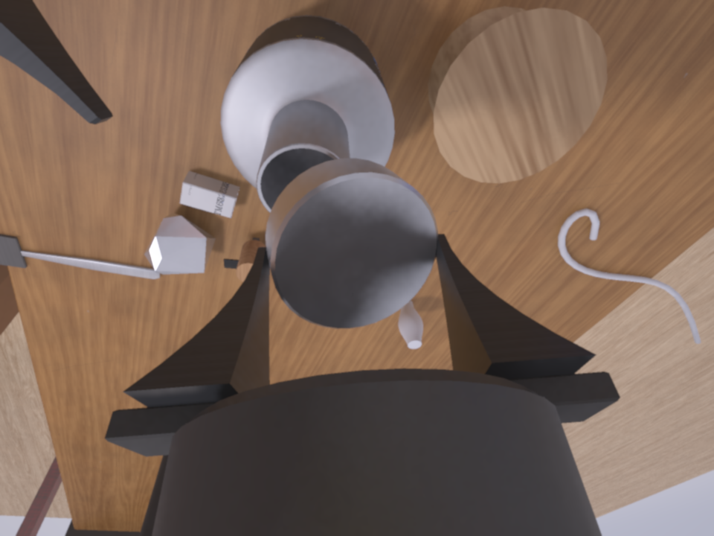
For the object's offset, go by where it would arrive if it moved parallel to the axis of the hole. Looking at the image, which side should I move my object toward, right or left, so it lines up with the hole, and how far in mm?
Left, 7.5 mm
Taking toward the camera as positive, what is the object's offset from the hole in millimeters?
2.4 mm
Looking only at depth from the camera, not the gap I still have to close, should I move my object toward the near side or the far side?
Toward the far side.
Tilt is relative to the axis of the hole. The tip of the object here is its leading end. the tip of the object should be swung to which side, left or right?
right
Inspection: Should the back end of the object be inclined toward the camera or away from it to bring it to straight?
The back end should be inclined 14° away from the camera.
